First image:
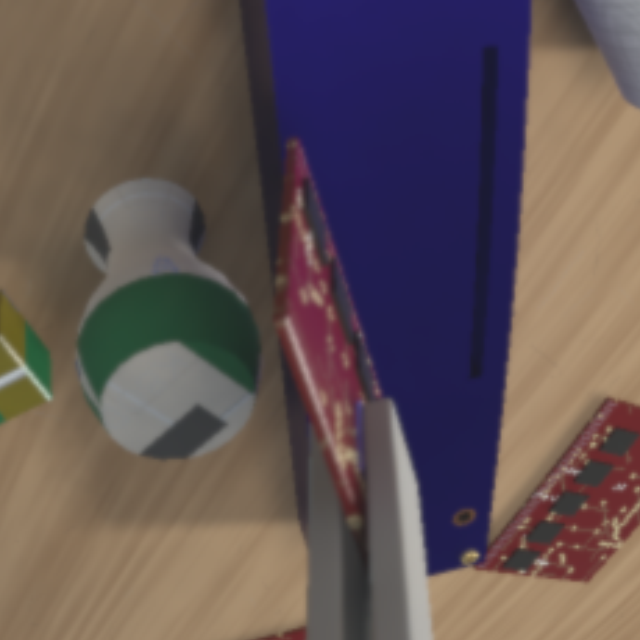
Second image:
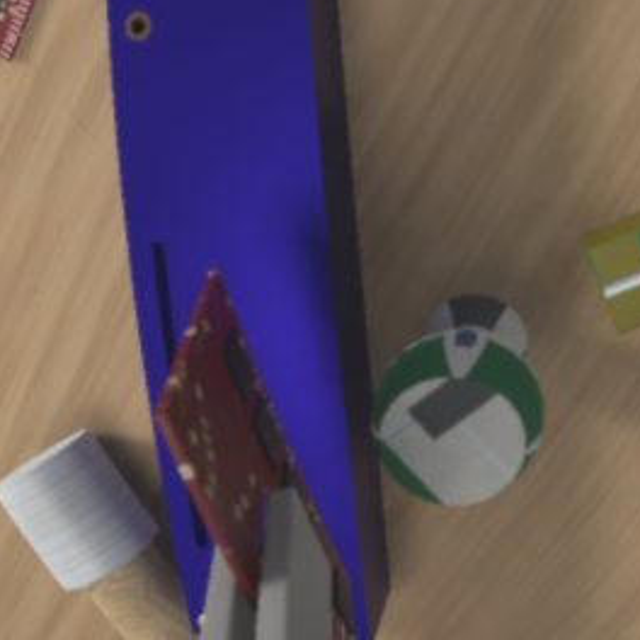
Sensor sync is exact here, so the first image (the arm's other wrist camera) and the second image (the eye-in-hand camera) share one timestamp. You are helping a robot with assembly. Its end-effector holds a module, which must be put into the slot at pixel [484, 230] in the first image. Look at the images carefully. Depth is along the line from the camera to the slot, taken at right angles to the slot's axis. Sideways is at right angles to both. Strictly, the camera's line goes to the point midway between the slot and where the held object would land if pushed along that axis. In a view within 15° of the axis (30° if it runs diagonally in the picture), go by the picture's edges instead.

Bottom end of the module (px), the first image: [358, 336]
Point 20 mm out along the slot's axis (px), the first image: [525, 286]
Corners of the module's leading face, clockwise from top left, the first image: [290, 148], [300, 145], [409, 487], [401, 489]
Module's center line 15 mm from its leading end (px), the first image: [361, 385]
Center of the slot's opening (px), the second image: [178, 405]
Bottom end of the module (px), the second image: [284, 442]
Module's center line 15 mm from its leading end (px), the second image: [282, 483]
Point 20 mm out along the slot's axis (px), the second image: [141, 438]
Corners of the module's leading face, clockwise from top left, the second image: [213, 277], [222, 274], [347, 574], [340, 576]
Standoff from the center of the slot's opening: 22 mm
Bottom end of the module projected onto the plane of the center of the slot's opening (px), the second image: [313, 401]
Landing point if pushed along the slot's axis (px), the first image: [326, 268]
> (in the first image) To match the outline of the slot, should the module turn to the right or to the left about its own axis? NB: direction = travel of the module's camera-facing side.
Right
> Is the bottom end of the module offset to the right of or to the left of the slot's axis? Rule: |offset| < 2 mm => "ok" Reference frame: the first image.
Left
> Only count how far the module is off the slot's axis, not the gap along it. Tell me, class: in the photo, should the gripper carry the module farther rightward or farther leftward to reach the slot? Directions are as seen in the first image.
It should carry it farther rightward.
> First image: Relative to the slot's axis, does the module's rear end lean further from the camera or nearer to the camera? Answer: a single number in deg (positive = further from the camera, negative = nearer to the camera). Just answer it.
-11.9
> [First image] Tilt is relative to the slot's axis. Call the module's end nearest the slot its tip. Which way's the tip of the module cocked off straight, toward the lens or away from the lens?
Away
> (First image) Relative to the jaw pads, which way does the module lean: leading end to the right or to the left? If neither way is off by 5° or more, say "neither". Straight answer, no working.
neither
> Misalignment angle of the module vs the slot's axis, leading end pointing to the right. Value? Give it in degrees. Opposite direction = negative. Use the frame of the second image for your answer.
-14.4
